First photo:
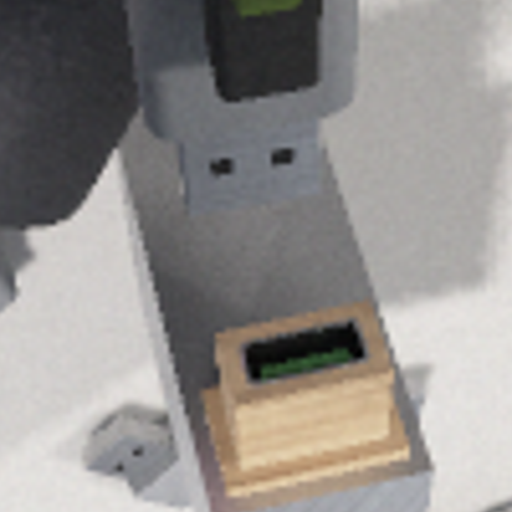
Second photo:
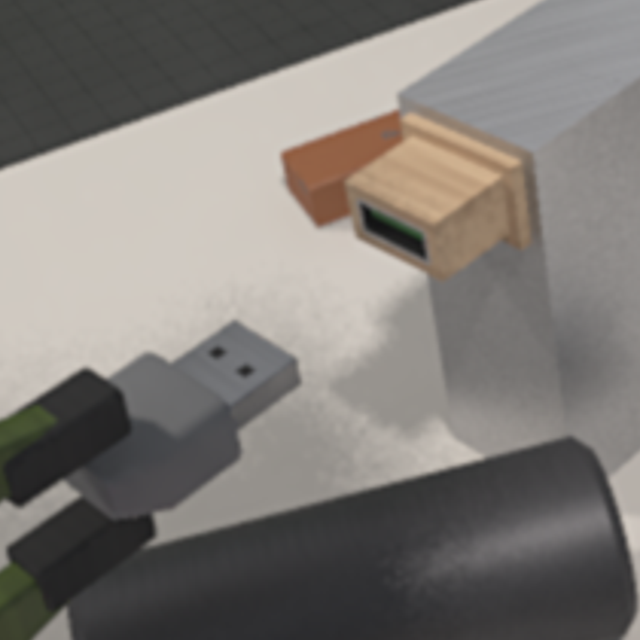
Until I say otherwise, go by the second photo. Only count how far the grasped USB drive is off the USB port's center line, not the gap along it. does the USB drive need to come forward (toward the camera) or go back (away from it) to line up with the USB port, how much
back, 3.4 mm
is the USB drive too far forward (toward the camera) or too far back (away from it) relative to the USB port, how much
too far forward, 3.4 mm
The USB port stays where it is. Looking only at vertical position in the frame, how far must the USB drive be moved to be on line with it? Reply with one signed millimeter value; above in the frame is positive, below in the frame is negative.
+3.3 mm
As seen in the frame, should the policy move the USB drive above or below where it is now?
Above
